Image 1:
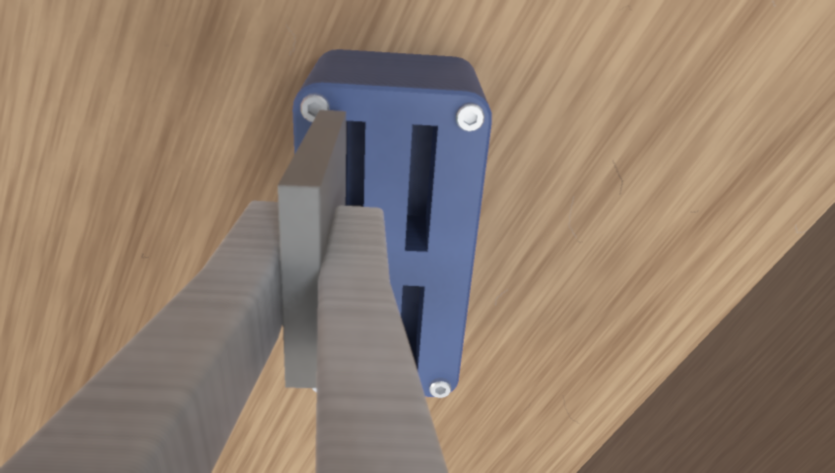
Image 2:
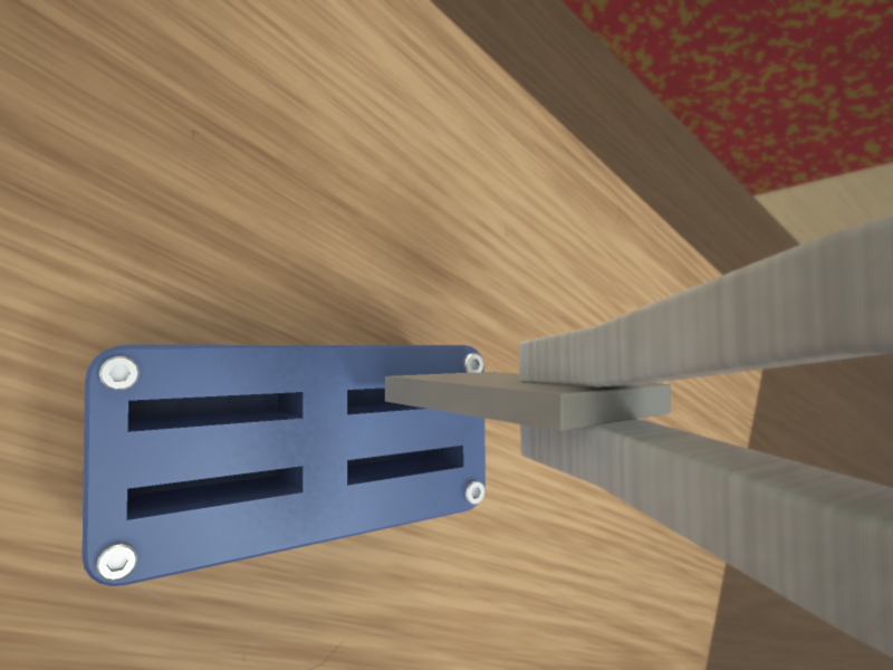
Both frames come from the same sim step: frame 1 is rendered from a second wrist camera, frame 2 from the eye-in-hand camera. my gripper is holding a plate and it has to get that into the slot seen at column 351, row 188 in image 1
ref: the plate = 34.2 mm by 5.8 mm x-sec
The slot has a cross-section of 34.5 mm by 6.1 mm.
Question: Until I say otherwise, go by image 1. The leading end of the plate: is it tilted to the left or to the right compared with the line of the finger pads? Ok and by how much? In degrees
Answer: 2.1° left
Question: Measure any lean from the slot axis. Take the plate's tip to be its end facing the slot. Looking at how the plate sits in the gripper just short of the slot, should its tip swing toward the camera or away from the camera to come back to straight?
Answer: Its tip should swing 5.9° toward the camera.
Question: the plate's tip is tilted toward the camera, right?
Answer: no
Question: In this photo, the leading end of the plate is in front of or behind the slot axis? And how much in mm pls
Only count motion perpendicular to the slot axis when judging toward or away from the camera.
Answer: 3.8 mm in front
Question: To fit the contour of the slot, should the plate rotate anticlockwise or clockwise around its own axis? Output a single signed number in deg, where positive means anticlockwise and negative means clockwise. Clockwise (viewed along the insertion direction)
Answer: 0.0
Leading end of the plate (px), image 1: (332, 184)
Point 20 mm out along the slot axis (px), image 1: (343, 227)
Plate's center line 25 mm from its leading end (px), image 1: (320, 227)
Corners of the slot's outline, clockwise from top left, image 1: (339, 120), (365, 121), (363, 249), (339, 247)
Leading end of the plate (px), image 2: (442, 385)
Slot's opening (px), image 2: (409, 398)
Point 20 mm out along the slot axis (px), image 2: (452, 404)
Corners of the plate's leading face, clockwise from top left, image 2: (384, 376), (491, 371), (490, 392), (384, 401)
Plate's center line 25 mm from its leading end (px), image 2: (515, 393)
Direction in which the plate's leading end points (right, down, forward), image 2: [-0.64, 0.01, 0.77]
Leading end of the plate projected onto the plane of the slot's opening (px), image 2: (424, 383)
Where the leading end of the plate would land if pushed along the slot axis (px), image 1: (337, 170)
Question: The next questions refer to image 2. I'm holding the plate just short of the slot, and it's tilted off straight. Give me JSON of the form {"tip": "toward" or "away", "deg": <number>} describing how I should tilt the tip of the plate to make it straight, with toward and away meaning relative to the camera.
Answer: {"tip": "away", "deg": 5.9}
